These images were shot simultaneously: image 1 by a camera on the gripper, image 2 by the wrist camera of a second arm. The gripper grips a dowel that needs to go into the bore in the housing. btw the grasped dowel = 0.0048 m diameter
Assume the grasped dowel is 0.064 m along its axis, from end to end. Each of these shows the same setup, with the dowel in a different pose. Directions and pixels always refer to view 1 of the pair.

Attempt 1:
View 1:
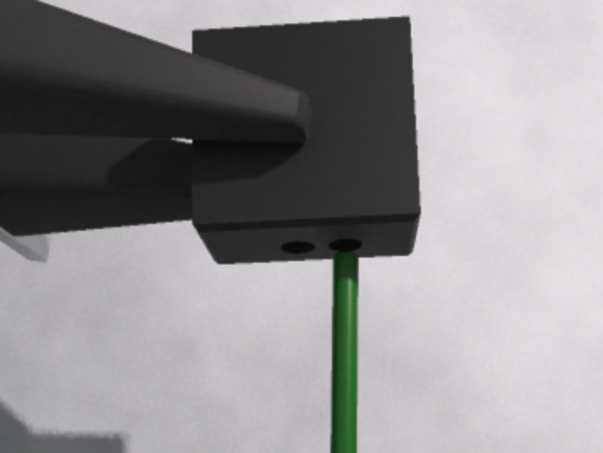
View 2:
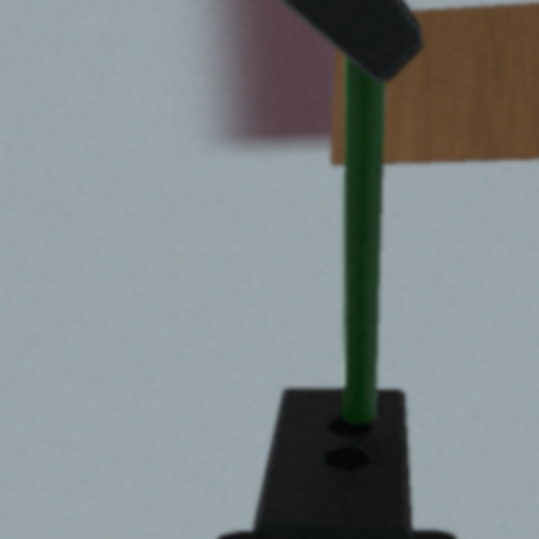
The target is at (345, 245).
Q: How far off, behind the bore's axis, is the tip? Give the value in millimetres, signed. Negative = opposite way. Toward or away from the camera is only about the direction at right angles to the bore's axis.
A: 1

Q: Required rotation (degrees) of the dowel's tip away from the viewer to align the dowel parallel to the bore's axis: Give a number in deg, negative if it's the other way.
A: 1

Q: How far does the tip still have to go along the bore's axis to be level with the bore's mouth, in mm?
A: 1 mm

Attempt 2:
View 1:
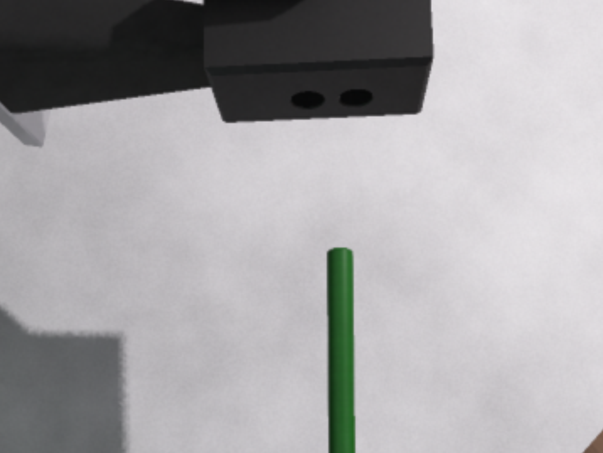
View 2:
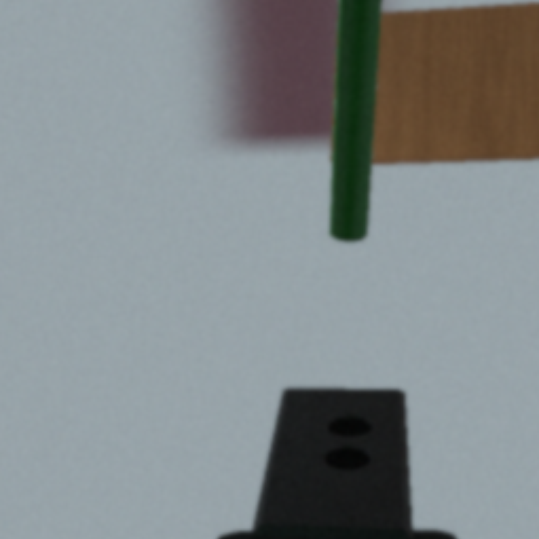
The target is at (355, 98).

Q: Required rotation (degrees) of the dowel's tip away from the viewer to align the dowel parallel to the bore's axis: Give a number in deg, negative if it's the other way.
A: 3

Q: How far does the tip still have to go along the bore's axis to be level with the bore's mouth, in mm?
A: 28 mm
